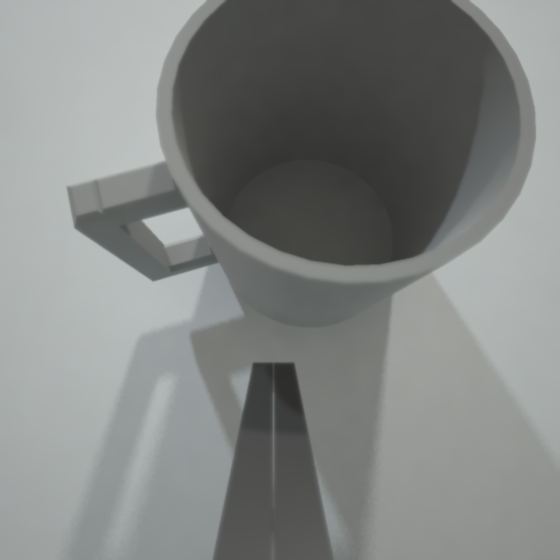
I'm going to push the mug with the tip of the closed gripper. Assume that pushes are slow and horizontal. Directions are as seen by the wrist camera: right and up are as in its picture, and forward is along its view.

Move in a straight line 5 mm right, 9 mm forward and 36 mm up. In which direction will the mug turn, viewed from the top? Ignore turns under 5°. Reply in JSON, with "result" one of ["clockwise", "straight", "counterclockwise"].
{"result": "straight"}

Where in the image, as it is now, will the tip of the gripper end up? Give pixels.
[289, 254]
